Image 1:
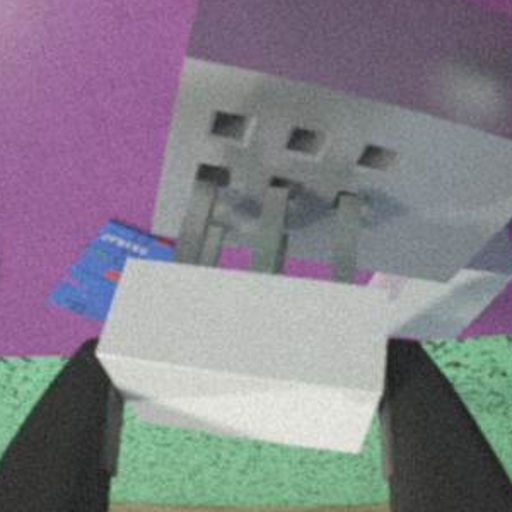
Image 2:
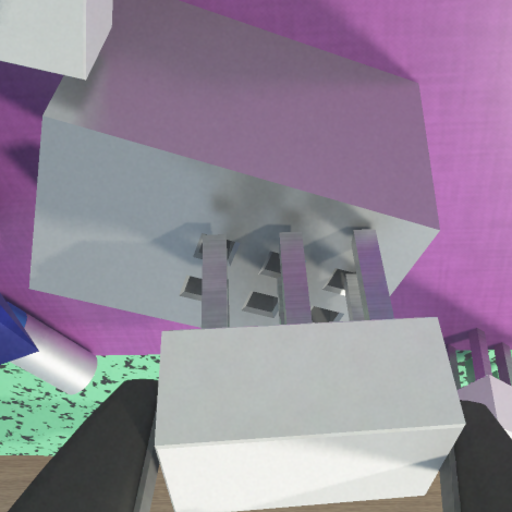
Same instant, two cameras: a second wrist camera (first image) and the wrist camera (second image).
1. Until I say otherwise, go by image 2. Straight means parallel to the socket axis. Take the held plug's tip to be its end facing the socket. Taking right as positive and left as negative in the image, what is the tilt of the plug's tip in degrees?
-7.7°
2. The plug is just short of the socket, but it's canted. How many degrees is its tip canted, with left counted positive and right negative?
+7.7°
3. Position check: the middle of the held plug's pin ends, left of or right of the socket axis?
Right
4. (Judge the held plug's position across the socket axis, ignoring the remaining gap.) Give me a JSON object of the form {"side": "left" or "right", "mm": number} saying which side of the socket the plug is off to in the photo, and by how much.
{"side": "right", "mm": 2.5}
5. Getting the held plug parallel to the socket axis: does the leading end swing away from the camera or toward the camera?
Away
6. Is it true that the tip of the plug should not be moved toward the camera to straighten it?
Yes
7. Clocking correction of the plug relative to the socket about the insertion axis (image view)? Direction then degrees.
CW 16.7 deg
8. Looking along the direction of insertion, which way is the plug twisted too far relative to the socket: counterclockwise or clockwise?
counterclockwise
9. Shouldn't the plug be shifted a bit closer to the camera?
No
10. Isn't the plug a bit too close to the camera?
Yes
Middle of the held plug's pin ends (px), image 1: (278, 218)
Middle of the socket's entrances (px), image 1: (294, 169)
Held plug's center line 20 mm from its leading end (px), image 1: (258, 317)
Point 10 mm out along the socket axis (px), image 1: (294, 218)
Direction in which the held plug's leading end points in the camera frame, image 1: [0.14, -0.84, 0.53]
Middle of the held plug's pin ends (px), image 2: (288, 261)
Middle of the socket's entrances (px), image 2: (272, 286)
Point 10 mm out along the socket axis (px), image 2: (267, 333)
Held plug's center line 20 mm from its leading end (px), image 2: (298, 368)
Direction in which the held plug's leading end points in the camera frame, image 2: [-0.10, -0.75, 0.65]
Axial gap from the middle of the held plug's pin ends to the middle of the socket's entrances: 2.3 mm
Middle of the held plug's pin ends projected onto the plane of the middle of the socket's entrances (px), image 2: (289, 251)
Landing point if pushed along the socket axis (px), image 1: (278, 207)
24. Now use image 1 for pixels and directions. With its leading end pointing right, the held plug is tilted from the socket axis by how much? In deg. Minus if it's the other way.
+7.6
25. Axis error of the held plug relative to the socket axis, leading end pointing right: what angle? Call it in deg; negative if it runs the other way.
+7.6
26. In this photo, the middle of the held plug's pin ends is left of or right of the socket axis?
Left
